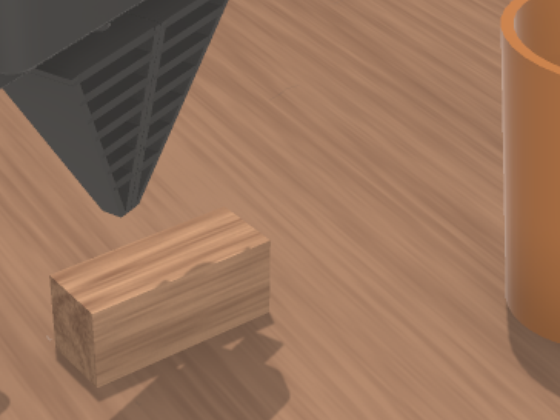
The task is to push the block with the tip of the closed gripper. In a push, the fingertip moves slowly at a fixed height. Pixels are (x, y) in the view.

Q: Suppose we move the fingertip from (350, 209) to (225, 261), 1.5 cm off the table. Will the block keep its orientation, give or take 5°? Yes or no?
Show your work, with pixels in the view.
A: In the view, it goes mostly left.
The center of mass is at (162, 294). Projected to the push's height, it's at (162, 287).
The push's line passes through the center of mass.
Pushing left, through the center of mass, slides it with almost no turn.
Answer: Yes
